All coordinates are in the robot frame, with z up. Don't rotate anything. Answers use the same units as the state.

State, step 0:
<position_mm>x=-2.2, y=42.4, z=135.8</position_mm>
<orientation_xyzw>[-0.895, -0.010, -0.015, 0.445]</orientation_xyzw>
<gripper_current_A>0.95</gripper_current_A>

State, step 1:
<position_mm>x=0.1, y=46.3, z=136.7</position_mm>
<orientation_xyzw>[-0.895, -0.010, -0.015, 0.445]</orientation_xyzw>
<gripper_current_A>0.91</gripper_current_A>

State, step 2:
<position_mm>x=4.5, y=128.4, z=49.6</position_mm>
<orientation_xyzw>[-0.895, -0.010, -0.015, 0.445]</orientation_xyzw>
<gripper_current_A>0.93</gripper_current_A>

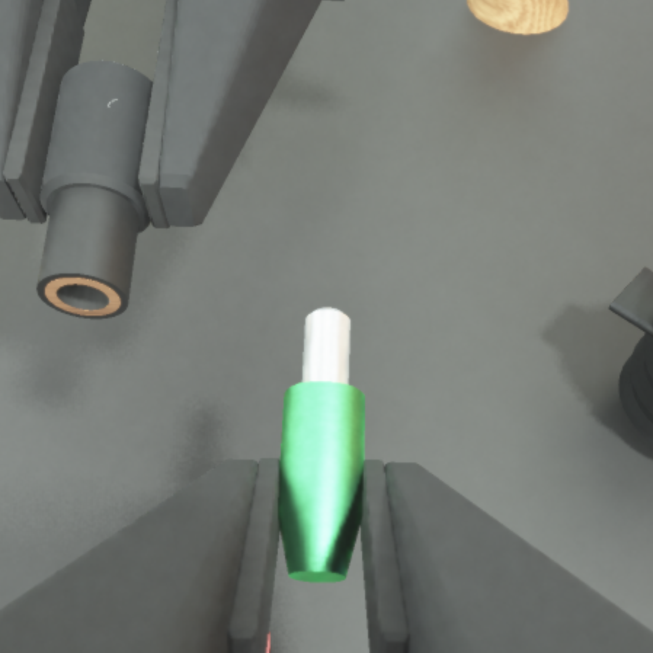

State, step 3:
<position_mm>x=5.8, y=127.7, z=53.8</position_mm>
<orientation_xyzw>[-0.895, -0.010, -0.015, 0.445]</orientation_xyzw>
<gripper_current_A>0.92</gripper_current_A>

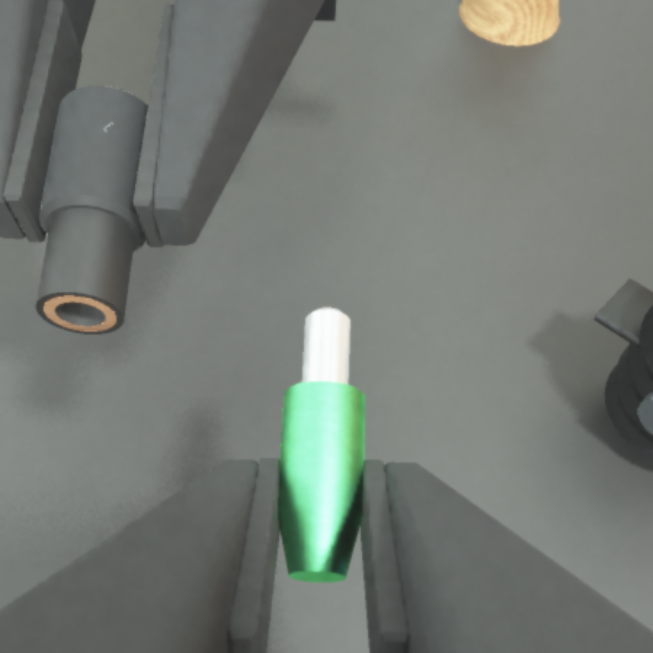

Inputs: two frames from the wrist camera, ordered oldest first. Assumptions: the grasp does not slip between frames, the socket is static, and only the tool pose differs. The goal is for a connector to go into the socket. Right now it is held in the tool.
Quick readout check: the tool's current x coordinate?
5.8 mm

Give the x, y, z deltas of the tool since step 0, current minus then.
x=8.0, y=85.3, z=-82.0
